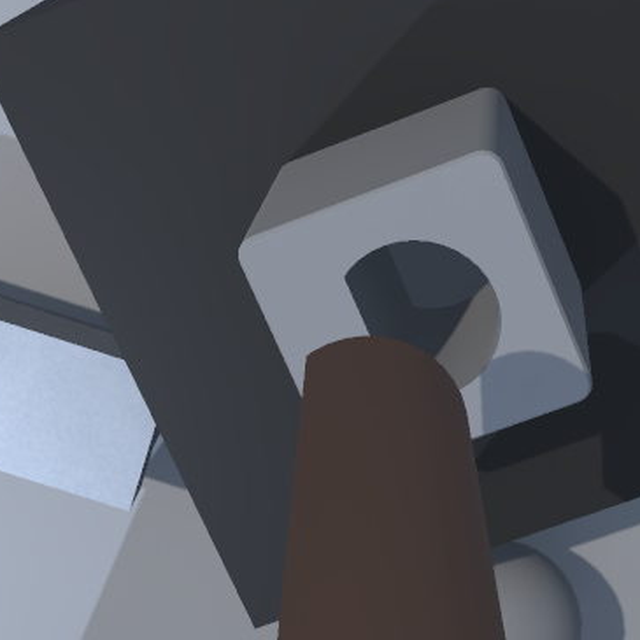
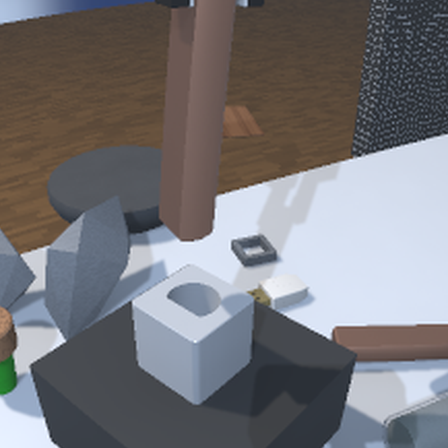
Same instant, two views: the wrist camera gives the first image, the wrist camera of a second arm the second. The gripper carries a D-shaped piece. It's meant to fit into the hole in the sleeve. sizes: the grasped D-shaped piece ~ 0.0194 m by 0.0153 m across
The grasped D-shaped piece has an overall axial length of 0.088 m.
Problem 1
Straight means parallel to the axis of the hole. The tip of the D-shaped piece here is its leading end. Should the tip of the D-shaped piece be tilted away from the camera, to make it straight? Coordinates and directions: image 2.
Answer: Yes

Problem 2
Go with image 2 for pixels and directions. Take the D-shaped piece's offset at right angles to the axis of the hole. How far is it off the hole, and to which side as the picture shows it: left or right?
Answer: 3 mm to the left

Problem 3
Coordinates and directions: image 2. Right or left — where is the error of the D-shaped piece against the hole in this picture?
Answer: Left

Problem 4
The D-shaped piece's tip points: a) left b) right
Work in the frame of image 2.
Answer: a

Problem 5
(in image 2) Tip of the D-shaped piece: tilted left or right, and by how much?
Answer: Left by 3.9°

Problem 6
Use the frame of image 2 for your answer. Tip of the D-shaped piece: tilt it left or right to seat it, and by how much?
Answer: Right by 3.9°

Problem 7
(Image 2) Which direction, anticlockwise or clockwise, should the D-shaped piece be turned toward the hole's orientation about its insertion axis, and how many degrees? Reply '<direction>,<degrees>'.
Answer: anticlockwise,20.5

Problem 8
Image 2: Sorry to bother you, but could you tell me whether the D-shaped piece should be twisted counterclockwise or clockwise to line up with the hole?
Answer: Counterclockwise

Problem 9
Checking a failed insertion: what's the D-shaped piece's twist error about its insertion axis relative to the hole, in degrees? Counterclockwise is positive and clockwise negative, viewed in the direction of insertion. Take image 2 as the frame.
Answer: -20.5°
